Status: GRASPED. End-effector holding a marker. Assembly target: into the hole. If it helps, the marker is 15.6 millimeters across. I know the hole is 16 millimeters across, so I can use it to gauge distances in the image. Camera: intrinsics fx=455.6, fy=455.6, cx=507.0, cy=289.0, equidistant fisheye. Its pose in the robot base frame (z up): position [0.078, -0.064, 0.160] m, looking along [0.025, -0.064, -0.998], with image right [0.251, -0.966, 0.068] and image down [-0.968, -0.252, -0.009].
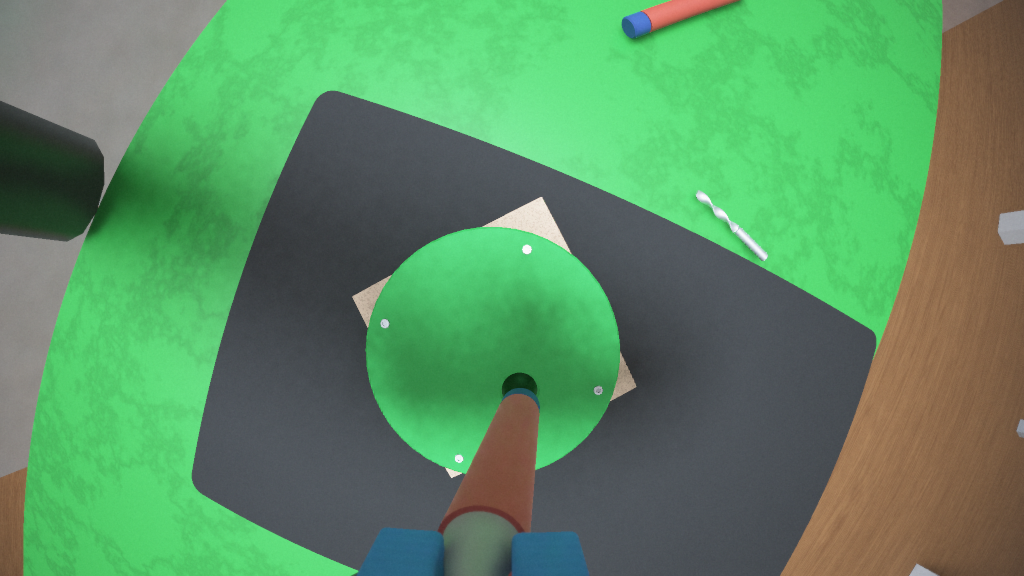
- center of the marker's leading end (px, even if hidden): (520, 406)
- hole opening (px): (519, 390)
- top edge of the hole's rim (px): (519, 373)
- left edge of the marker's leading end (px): (503, 406)
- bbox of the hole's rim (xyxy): [501, 373, 537, 407]
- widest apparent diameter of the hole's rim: 36 px
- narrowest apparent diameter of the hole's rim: 34 px
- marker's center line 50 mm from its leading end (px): (510, 442)
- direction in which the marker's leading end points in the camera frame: [0.08, 0.04, 1.00]
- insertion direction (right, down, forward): [0.00, -0.03, 1.00]
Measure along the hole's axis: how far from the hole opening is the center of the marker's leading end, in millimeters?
Hard to tell from nearly end-on: roughly 18 to 39 mm. A side view would help.
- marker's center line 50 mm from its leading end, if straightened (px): (525, 453)
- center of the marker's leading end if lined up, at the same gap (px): (521, 403)
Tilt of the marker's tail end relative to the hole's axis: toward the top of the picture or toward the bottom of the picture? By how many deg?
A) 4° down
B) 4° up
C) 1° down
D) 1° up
B
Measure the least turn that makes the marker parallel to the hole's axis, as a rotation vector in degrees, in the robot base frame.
[6, -2, 0]
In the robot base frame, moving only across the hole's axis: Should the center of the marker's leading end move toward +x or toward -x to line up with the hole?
+x
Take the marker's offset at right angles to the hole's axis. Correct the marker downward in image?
No
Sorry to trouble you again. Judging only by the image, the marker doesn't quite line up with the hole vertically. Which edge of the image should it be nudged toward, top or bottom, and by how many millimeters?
Top, 1.1 mm
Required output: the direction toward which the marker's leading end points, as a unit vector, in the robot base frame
[0.01, -0.15, -0.99]
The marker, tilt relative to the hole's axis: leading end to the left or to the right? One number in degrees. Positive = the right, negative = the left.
+5
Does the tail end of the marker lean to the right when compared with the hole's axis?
no
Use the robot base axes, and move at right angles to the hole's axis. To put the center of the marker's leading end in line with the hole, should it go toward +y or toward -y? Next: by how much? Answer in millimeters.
0.0 mm
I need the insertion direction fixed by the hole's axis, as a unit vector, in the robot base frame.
[0.05, -0.06, -1.00]
